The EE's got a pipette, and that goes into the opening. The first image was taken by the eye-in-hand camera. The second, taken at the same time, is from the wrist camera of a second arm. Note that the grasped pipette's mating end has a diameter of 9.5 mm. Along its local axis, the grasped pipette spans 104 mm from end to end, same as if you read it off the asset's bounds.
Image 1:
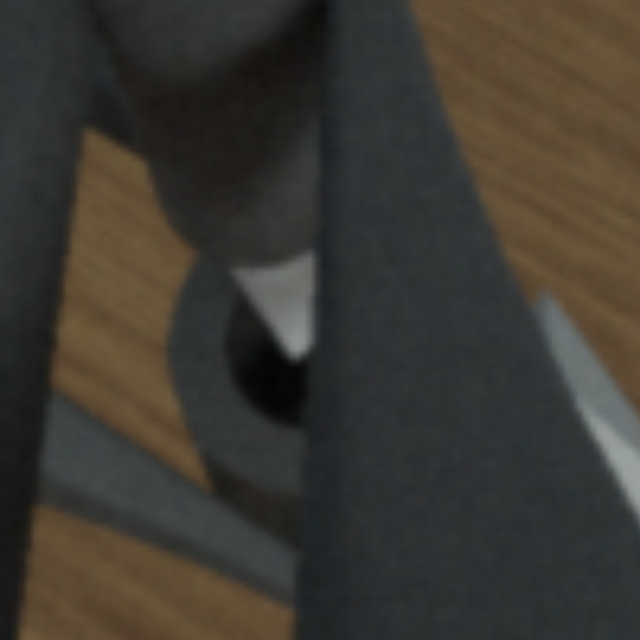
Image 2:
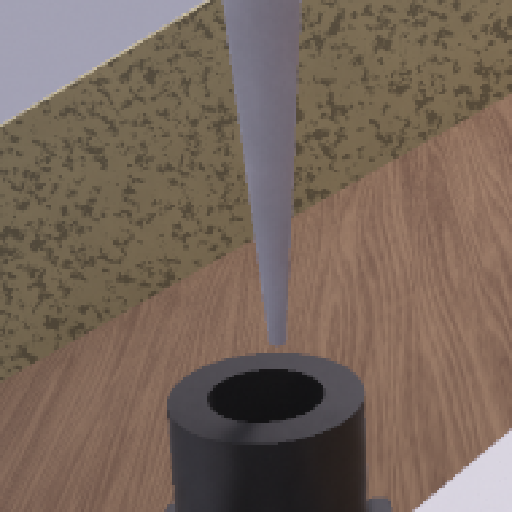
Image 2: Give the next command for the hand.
Shift the pipette 1.5 mm left. Then slide it straight in.
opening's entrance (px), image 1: (309, 340)
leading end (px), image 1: (296, 341)
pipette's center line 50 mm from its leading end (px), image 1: (254, 157)
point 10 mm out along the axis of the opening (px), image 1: (303, 310)
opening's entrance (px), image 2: (266, 394)
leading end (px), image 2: (277, 342)
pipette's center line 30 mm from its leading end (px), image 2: (265, 75)
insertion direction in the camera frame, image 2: [0.02, 0.95, 0.30]
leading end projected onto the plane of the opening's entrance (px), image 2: (280, 393)
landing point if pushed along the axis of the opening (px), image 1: (300, 360)
